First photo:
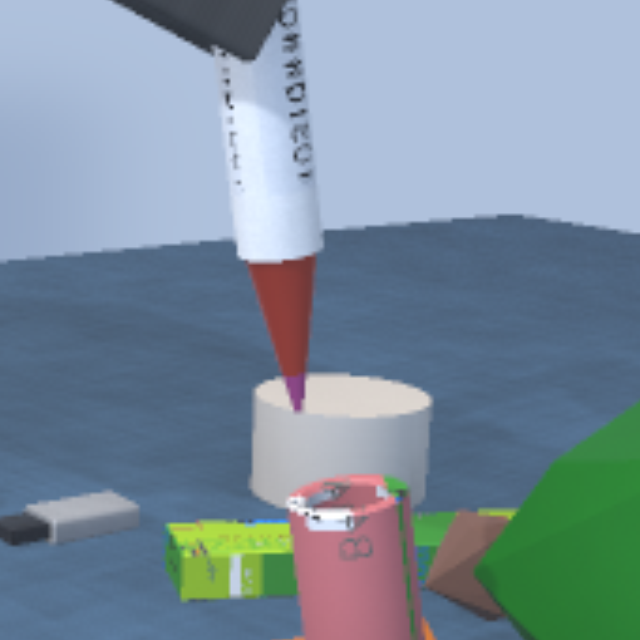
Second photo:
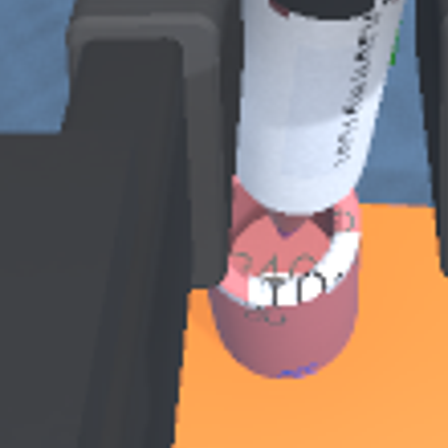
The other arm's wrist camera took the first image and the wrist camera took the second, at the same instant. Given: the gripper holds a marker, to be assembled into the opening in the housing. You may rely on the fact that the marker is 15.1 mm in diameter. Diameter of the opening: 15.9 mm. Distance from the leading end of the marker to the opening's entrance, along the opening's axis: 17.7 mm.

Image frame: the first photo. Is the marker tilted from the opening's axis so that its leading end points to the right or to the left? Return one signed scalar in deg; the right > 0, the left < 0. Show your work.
Leading end at [298, 411]
50 mm back along its center line: [267, 137]
If it were straight, that would be at [264, 134]
The difference has a component of 3.6 px to the right
At about 5.81 px/mm, that's 3.6 / 5.81 = 0.6 mm
Its rear end leans asin(0.6 / 50) = 1° that way, so its leading end points to the left
Answer: -1

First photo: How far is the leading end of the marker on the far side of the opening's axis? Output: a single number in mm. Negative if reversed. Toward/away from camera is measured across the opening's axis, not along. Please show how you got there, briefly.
The first photo: leading end at [298, 411], opening at [347, 493]
The second photo: leading end at [285, 232], opening at [277, 220]
Let g be the gap along the axis, d the offset away from the first photo's camera, and s the offset to the right in the first photo
s ≈ -7.0 mm
In the first photo it looks 15.8 mm out along the axis: 0.95 g + 0.32 d = 15.8
In the second photo it looks 0.9 mm across the axis (right is positive): -0.96 d + 0.28 s = 0.9
Solving: g = 17.6 mm, d = -3.0 mm
Answer: -3.0

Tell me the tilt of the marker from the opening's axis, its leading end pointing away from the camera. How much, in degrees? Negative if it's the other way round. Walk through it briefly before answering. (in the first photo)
If it were straight, the marker would be seen about 75° from end-on
It's seen about 70° from end-on
Its rear end leans 75 - 70 = 5° nearer to the camera, so its leading end points further from the camera
Answer: +5

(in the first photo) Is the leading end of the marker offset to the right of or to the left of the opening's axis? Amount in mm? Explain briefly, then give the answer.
Leading end at [298, 411], opening at [347, 493]
Gap along the axis ≈ 17.7 mm
Pushed straight in, it lands at [310, 503]
Its miss has a component of 38.0 px to the left
Scale that way ≈ 5.44 px/mm
Offset = 38.0 / 5.44 = 7.0 mm
Answer: Left, 7.0 mm
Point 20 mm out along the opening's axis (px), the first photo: [335, 389]
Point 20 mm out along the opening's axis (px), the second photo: [271, 169]
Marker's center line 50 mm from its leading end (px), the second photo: [309, 75]
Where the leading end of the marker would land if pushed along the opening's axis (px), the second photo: [289, 274]
